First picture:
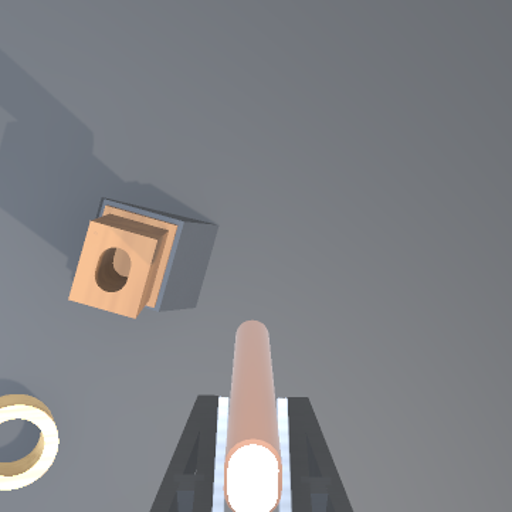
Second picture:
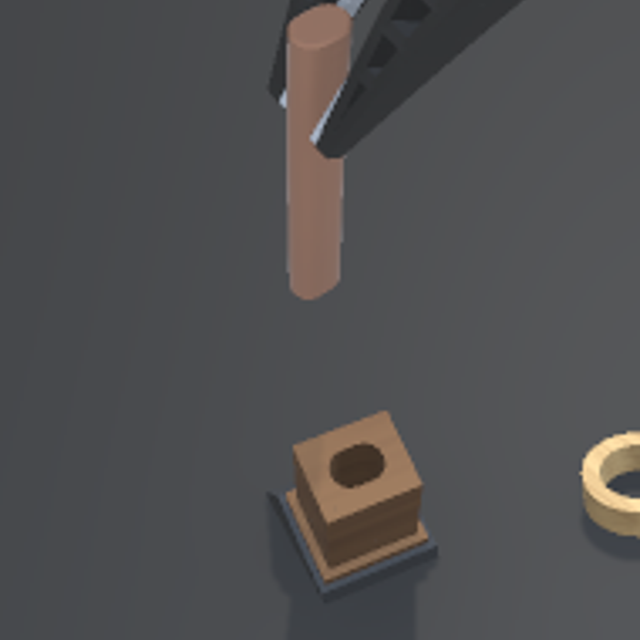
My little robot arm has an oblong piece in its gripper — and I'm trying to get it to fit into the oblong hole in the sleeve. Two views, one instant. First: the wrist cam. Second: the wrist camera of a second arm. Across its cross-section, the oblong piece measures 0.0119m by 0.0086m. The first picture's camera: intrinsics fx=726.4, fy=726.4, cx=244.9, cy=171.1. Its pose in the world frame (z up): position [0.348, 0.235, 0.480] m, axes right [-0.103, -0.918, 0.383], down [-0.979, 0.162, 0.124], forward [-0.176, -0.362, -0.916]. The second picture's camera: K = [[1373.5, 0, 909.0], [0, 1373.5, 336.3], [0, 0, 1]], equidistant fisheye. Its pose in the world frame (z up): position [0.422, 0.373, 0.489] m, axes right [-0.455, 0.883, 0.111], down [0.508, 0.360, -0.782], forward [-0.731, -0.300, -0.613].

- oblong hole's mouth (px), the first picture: (112, 269)
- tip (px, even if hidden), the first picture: (252, 342)
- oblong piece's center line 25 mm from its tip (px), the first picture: (252, 370)
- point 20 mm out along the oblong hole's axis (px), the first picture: (97, 282)
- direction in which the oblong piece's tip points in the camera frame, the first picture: [0.01, -0.01, 1.00]
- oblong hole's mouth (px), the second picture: (357, 465)
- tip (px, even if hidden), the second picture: (314, 280)
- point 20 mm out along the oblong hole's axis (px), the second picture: (358, 422)
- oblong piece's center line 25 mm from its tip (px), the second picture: (314, 213)
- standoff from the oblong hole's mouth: 7.8 mm
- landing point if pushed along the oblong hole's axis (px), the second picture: (314, 298)
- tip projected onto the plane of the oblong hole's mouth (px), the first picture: (252, 335)
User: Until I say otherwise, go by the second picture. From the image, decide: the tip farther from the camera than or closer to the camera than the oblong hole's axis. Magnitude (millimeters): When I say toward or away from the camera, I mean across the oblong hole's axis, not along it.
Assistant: 40.2 mm farther
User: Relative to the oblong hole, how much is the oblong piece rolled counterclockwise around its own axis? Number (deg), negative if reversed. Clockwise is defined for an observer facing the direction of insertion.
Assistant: 15
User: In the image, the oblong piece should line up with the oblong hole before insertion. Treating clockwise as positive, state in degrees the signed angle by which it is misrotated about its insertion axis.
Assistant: -15°
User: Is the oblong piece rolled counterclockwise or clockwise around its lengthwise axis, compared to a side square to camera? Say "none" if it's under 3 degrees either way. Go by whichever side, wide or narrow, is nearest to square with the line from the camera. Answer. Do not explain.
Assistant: counterclockwise
